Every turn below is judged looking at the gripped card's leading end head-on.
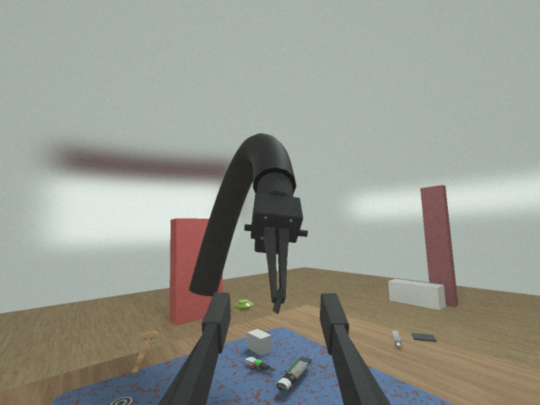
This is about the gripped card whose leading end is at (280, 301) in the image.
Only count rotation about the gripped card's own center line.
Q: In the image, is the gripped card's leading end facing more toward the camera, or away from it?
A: Toward
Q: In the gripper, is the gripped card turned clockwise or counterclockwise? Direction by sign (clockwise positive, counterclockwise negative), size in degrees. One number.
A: +11
